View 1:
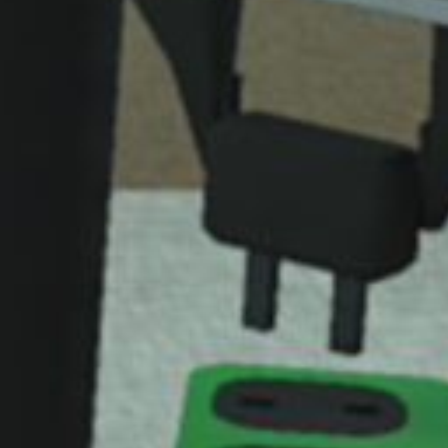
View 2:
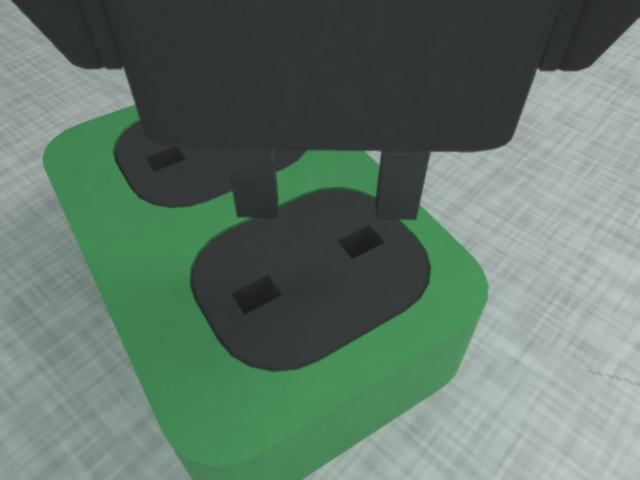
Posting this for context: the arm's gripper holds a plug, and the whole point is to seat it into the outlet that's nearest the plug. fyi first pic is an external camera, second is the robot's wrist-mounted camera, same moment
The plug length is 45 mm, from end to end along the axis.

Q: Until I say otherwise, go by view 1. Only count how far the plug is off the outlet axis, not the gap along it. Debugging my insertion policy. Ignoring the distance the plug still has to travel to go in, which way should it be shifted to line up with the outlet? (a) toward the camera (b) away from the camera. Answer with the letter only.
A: a

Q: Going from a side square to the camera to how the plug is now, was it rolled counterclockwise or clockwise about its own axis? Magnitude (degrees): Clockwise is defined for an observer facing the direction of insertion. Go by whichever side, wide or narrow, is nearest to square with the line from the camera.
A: Clockwise, 33.2°

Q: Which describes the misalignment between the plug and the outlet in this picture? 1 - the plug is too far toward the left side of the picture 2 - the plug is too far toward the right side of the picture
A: 1

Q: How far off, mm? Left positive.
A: 2.8 mm

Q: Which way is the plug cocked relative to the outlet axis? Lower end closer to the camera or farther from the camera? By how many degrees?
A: Closer, 0.6°

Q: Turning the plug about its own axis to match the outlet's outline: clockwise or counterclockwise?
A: Counterclockwise

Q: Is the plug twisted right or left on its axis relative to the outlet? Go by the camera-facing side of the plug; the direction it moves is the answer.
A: Left
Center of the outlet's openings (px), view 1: [309, 406]
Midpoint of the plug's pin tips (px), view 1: [301, 341]
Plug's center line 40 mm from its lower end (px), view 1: [315, 156]
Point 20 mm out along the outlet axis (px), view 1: [316, 315]
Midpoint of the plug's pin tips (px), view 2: [326, 211]
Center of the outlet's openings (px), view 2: [310, 267]
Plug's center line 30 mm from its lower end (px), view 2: [329, 40]
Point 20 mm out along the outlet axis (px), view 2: [308, 187]
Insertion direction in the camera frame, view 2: [0.01, 0.64, 0.77]
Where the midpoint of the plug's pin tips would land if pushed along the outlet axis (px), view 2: [326, 263]
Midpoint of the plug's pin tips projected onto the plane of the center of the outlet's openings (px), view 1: [296, 403]

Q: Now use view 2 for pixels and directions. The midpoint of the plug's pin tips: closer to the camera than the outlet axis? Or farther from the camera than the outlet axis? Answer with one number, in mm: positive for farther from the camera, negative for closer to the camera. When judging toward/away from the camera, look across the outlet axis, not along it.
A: 0.7

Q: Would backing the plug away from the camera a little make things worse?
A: Yes
